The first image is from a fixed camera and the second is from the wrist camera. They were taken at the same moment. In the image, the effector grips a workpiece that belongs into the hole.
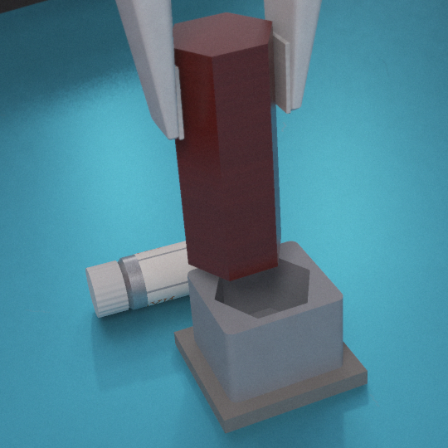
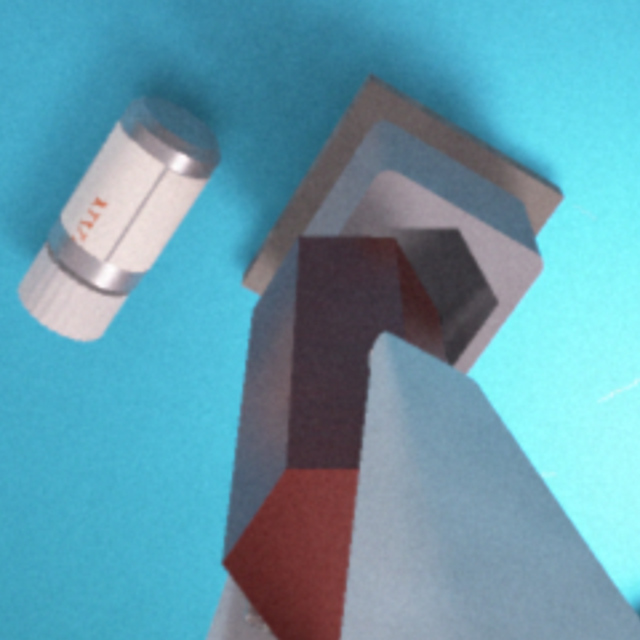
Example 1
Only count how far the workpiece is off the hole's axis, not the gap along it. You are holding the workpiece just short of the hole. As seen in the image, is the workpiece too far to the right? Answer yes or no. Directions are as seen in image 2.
No
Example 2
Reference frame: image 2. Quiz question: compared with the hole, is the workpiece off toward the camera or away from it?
Toward it
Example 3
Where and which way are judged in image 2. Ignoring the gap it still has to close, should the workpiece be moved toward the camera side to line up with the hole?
No
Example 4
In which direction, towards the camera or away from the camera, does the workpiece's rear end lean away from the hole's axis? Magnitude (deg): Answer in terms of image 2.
0°
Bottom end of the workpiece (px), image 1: (235, 249)
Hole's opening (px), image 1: (262, 284)
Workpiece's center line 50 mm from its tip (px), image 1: (225, 119)
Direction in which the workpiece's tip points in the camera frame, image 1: [0.09, 0.86, 0.51]
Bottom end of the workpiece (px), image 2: (345, 311)
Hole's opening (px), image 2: (408, 301)
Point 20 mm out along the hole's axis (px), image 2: (413, 348)
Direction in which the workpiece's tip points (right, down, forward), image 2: [-0.04, -0.45, 0.89]
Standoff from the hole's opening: 8.5 mm
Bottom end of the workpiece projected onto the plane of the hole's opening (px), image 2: (345, 291)
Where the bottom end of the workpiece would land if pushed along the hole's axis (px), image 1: (236, 270)
